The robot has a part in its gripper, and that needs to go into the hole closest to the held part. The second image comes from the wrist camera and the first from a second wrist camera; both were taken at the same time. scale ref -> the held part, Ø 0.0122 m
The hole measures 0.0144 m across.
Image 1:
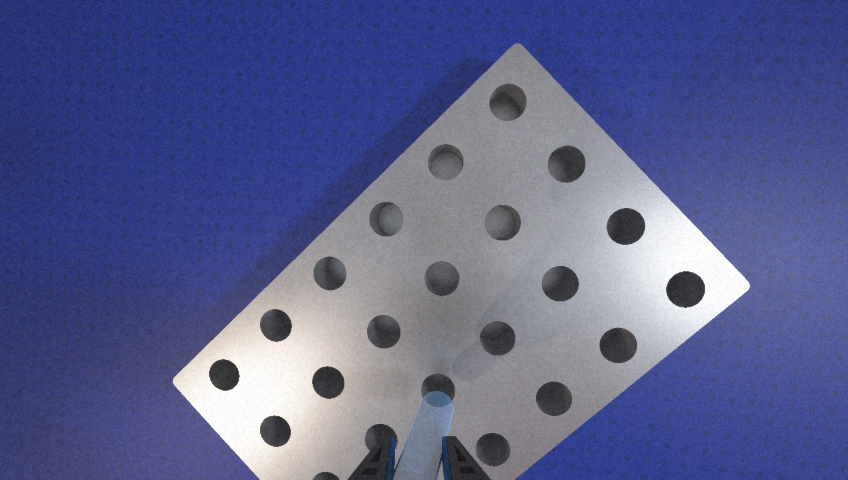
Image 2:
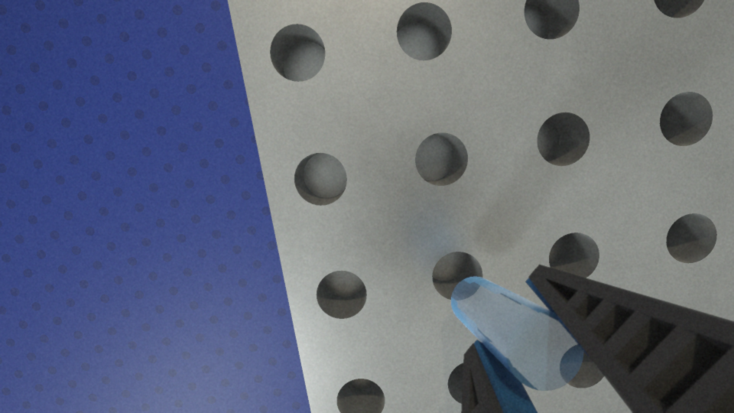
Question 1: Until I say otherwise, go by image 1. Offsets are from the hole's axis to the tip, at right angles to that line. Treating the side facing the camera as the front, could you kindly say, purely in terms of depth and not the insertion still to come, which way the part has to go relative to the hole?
Toward the back

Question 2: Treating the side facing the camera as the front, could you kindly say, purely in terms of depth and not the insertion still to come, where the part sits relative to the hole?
In front of it

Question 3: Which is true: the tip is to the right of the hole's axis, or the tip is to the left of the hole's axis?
right

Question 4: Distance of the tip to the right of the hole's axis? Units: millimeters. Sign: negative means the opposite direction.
+0.6

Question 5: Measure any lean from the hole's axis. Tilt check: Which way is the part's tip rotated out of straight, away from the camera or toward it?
The tip is rotated 5° toward the camera.

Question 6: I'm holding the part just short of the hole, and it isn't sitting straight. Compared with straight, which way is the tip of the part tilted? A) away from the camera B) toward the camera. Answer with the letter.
B
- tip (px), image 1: [438, 404]
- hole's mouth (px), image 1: [438, 390]
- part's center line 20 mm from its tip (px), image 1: [426, 441]
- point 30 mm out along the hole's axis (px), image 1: [433, 434]
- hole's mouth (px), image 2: [457, 276]
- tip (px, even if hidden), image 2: [474, 300]
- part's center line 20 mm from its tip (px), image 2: [502, 320]
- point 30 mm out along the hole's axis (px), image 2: [489, 320]
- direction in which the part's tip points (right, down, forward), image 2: [-0.03, 0.02, 1.00]
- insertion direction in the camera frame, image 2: [-0.01, -0.15, 0.99]
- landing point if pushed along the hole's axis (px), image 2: [460, 281]
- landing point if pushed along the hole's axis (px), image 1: [439, 386]

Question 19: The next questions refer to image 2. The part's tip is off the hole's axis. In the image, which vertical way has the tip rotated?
Down
